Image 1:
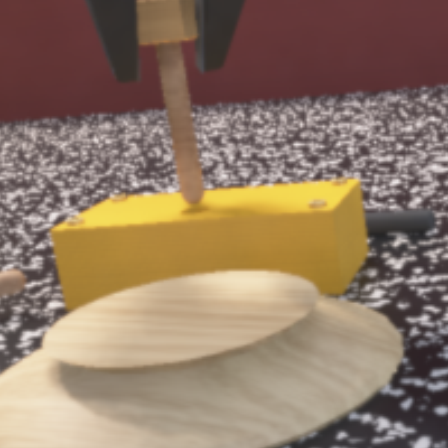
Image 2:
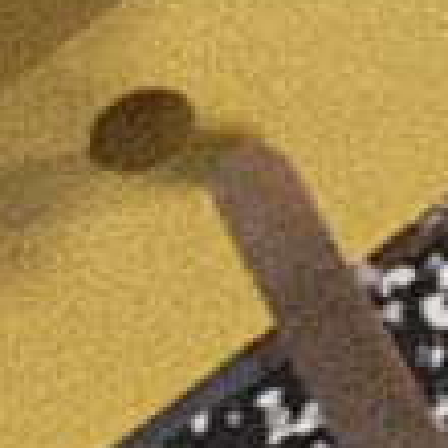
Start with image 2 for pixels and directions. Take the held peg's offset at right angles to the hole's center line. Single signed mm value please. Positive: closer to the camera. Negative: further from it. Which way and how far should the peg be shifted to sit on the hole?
8.1

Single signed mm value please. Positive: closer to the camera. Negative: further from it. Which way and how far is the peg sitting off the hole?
-8.1

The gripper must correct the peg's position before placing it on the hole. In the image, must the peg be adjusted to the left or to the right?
To the left

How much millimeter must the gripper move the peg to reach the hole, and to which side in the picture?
5.8 mm to the left

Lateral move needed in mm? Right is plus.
-5.8 mm
